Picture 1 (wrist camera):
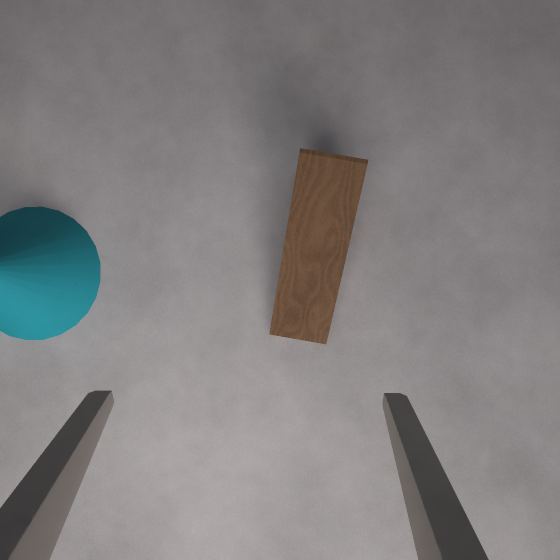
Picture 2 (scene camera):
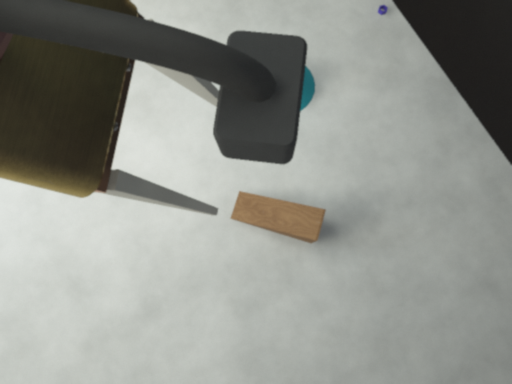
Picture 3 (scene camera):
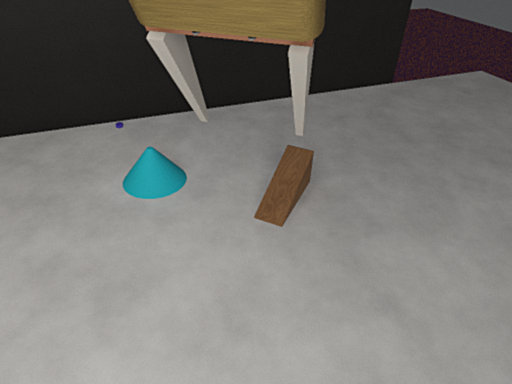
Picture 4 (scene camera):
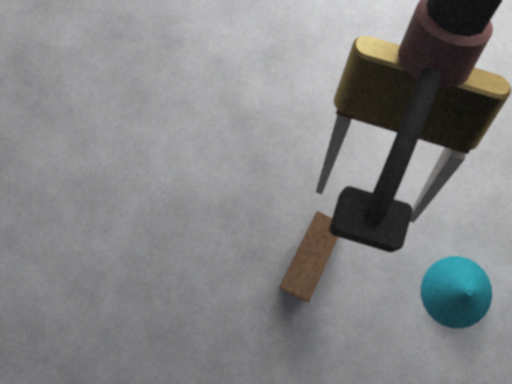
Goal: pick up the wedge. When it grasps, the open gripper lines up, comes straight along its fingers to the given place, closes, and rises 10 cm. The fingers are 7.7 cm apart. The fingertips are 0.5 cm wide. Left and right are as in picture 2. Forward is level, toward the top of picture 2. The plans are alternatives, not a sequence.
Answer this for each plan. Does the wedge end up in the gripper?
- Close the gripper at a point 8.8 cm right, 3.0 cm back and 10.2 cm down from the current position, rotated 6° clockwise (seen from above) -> Yes.
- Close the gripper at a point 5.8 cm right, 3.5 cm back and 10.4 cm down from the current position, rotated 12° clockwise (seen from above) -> Yes.
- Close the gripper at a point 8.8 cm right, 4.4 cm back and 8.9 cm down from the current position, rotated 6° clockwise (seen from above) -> Yes.
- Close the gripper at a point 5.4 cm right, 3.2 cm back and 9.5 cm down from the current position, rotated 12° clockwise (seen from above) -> Yes.
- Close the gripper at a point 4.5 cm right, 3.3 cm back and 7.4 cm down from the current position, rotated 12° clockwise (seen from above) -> No.
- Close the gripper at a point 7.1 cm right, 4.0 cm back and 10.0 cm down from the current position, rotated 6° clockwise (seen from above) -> Yes.
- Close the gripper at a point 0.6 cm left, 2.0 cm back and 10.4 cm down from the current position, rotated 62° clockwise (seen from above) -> No.
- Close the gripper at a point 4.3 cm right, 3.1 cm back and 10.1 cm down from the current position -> Yes.
